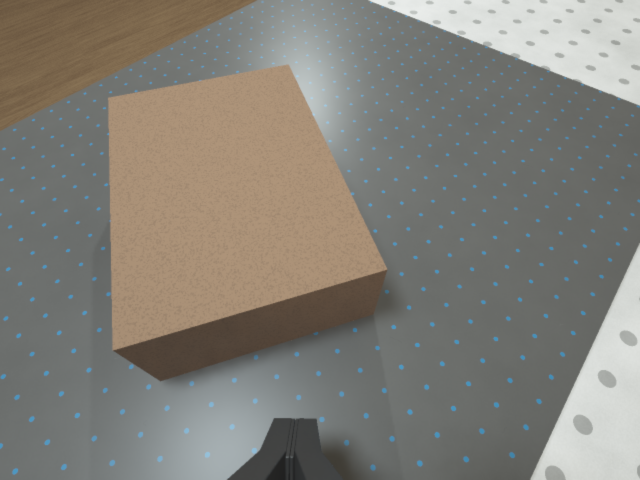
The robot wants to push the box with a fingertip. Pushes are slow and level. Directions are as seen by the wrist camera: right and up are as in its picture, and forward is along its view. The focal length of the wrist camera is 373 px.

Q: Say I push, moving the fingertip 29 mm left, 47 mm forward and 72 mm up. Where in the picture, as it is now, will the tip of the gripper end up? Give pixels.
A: [244, 249]

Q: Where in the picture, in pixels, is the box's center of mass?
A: [233, 200]

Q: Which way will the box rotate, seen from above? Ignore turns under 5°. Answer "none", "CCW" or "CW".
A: none

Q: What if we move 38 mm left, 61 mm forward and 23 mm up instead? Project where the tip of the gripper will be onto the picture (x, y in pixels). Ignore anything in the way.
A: [232, 339]

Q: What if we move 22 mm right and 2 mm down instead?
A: [352, 447]
